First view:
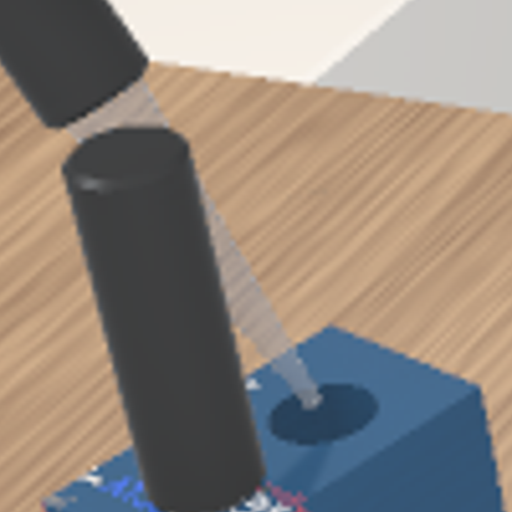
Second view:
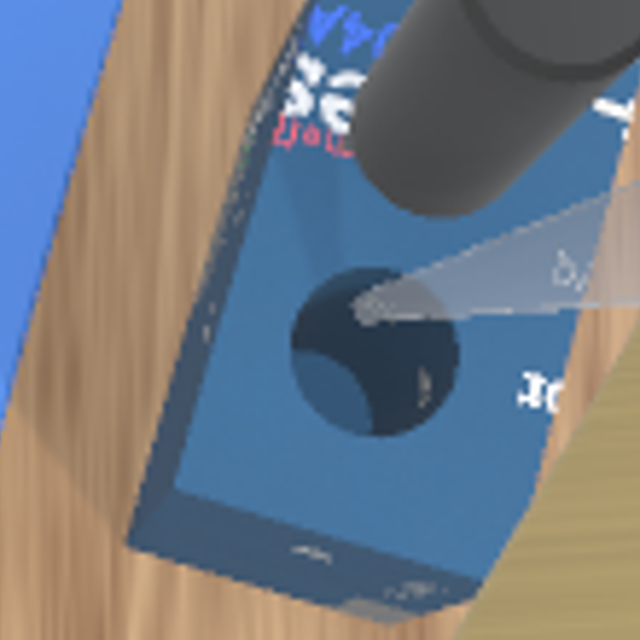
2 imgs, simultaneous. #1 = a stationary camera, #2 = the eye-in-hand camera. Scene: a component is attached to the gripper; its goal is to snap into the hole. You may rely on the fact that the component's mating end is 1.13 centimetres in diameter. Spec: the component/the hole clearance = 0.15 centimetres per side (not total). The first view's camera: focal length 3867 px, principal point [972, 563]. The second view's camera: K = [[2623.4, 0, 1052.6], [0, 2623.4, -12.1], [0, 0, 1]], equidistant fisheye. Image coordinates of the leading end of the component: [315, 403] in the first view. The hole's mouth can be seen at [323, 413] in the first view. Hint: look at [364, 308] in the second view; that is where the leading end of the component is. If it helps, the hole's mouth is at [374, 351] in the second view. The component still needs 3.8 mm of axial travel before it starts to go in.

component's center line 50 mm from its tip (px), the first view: [84, 74]
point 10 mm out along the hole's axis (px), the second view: [395, 332]
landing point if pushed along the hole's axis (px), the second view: [356, 315]
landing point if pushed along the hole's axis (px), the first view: [320, 427]
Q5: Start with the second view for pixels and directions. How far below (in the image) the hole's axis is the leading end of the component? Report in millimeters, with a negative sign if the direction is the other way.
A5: -2.9
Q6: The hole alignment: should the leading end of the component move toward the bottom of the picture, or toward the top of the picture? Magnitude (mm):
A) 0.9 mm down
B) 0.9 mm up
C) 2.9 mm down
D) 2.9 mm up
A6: C
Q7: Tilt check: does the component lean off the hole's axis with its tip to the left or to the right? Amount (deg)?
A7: left, 28°
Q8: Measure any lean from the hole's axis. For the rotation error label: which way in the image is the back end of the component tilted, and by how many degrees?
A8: Right, 28°
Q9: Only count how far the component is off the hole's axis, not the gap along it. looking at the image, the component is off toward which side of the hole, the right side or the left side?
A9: the left side
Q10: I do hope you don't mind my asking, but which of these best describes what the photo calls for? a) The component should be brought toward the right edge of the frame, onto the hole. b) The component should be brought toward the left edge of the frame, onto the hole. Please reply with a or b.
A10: a
